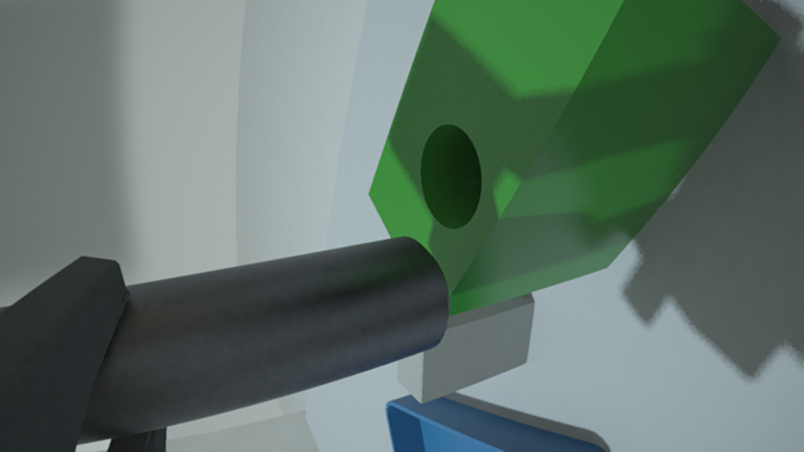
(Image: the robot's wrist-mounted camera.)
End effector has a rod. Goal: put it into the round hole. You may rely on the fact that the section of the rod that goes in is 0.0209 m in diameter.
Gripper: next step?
Tilt the rod's tail end 4 deg further from the camera, pivoting on its leading end. Shift the rod 20.9 mm toward the top of the picture and 4.8 mm further from the camera. Then push it straight in.
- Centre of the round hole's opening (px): [448, 176]
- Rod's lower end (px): [420, 291]
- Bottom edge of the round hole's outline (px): [456, 229]
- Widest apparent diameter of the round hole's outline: 105 px
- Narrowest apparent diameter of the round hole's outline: 60 px
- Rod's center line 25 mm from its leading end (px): [288, 325]
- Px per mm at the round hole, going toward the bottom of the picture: 4.9
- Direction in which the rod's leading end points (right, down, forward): [0.83, -0.14, 0.53]
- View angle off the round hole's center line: 55 deg
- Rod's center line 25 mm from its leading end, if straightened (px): [285, 319]
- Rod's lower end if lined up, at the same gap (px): [391, 181]
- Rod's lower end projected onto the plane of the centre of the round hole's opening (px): [477, 278]
